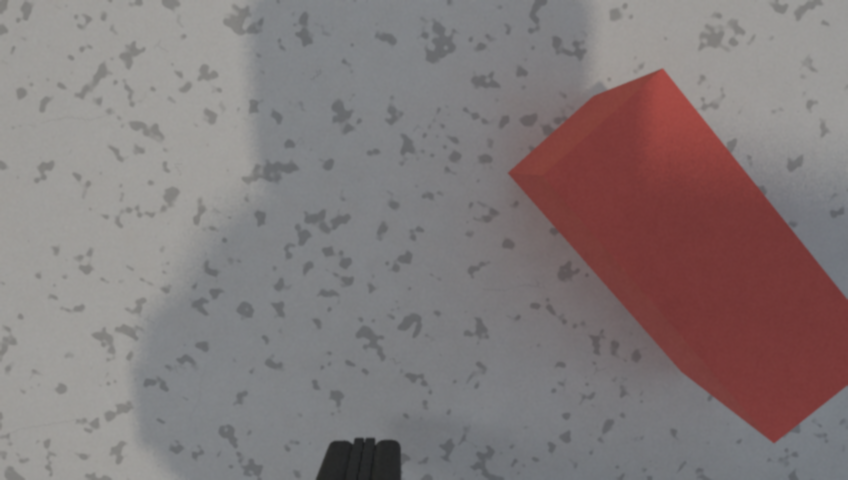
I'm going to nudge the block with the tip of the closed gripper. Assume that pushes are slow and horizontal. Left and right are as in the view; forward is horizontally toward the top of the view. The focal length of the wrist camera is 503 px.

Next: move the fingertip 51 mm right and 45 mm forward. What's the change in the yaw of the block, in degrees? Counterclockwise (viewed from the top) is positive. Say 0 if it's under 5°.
-28
